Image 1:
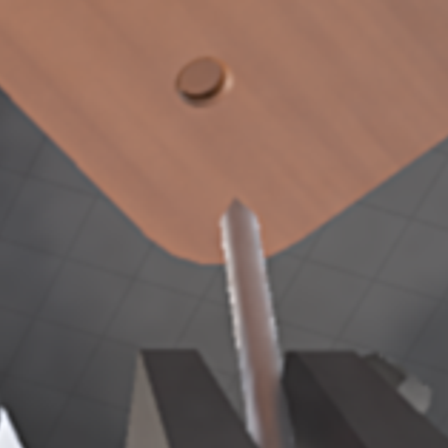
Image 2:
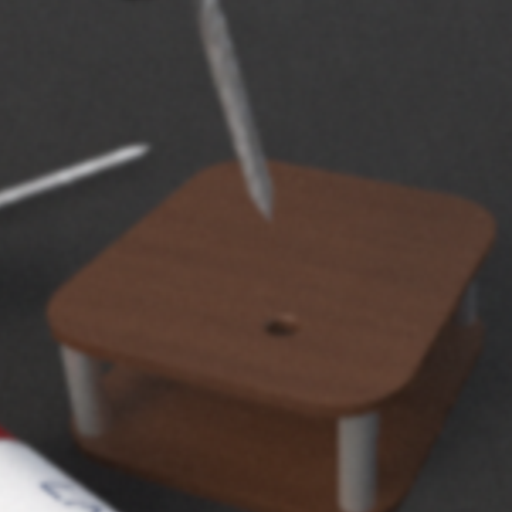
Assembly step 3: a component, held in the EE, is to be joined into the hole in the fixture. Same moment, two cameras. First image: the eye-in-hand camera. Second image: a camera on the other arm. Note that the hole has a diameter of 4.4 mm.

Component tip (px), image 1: (235, 199)
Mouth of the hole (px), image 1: (204, 82)
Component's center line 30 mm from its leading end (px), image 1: (264, 391)
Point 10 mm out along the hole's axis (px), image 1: (235, 128)
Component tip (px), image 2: (269, 220)
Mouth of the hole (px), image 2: (282, 325)
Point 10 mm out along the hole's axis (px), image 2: (279, 263)
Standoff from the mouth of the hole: 18.4 mm
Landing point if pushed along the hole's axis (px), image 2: (275, 339)
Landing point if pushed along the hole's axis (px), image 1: (177, 109)
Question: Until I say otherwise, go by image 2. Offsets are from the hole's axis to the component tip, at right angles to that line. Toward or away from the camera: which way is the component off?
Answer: Toward the camera
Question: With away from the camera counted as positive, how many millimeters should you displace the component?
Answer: 3.3 mm
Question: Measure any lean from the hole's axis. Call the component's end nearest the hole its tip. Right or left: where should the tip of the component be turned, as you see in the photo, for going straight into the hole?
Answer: left
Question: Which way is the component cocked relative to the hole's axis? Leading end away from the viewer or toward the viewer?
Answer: Away
